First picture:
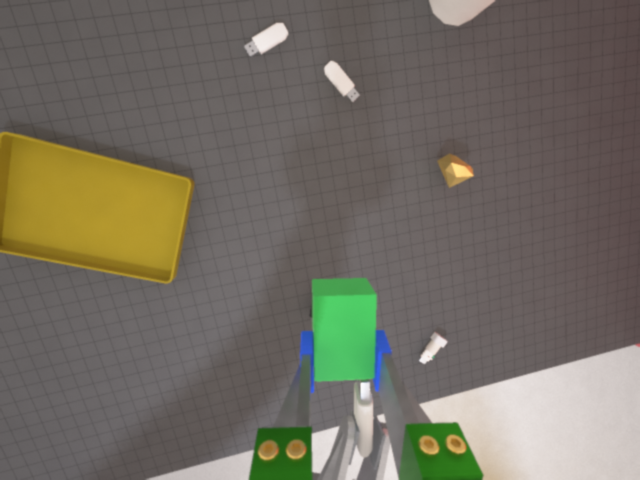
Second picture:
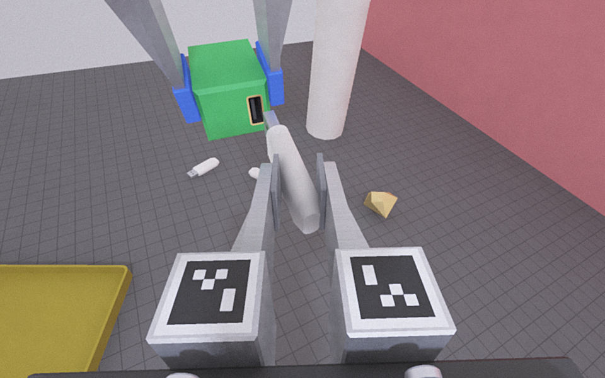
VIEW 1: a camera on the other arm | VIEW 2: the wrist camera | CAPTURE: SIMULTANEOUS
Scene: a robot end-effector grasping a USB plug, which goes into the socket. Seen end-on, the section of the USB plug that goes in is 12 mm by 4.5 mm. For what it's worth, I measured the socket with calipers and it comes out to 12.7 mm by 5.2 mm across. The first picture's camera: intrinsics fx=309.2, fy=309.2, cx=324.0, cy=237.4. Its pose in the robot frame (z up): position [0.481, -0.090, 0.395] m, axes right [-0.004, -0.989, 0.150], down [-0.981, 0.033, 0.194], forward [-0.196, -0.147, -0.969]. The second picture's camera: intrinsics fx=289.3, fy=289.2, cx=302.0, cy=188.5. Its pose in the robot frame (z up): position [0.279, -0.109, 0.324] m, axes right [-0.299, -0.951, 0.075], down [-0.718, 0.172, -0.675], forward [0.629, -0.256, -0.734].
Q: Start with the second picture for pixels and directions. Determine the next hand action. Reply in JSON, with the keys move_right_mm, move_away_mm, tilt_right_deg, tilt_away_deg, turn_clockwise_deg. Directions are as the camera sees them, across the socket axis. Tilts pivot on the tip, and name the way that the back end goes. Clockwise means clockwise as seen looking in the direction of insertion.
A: {"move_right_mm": -3.2, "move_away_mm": -3.2, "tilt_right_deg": -1, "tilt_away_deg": -6, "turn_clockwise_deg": -1}
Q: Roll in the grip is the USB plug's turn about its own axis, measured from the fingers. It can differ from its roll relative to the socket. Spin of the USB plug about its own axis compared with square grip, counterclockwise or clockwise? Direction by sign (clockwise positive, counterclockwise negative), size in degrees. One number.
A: 2.2
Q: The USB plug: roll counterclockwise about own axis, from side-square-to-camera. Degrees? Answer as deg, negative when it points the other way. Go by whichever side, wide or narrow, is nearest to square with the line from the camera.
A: -14.2
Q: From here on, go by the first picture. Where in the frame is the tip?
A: (363, 374)
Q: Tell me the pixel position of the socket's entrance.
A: (357, 366)
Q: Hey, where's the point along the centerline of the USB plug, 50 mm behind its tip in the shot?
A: (363, 446)
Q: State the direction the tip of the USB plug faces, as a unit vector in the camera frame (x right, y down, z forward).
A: [-0.03, -0.96, -0.29]
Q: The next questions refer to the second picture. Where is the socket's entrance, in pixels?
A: (256, 110)
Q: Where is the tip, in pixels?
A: (269, 122)
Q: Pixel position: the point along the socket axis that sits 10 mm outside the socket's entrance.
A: (261, 123)
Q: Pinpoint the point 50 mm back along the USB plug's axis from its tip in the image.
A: (311, 222)
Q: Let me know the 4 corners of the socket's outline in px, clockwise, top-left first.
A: (247, 97), (260, 95), (263, 121), (252, 124)
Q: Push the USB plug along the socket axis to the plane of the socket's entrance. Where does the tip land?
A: (265, 113)
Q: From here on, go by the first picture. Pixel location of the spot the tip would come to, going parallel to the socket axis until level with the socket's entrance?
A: (363, 363)
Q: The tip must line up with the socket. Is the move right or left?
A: left
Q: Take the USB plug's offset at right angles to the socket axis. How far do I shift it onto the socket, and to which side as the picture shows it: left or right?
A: 3.2 mm to the left
